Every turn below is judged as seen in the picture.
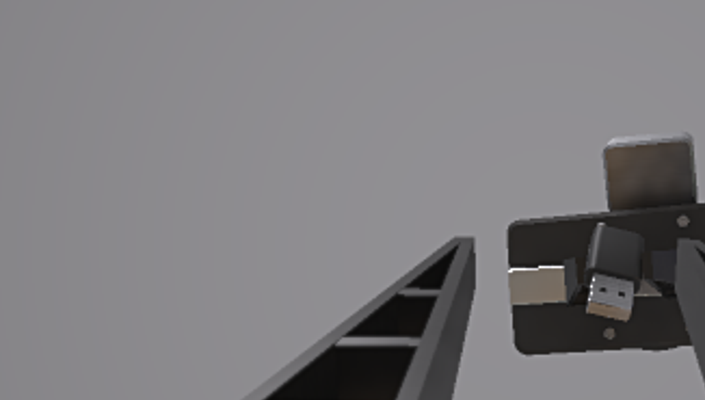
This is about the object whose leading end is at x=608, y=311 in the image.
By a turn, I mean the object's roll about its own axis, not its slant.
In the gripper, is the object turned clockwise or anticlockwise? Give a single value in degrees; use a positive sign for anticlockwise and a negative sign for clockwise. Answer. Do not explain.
-21
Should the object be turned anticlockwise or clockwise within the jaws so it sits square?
Anticlockwise
